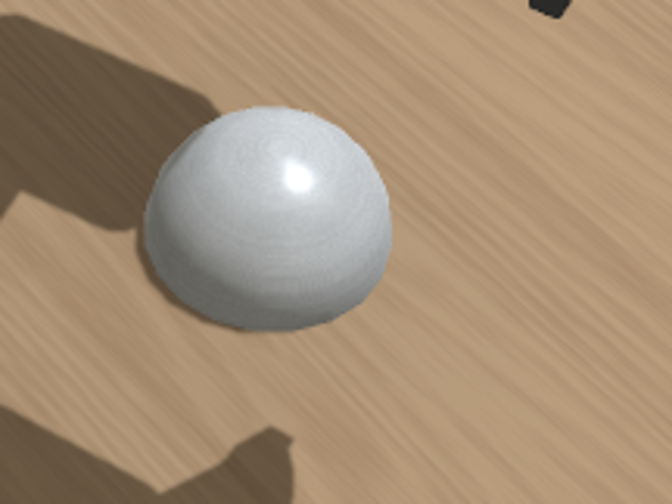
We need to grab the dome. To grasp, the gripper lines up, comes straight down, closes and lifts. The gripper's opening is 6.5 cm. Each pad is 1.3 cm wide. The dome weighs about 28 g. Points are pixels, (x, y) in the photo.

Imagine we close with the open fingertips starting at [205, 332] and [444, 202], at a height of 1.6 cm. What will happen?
It slips out as the fingers close.
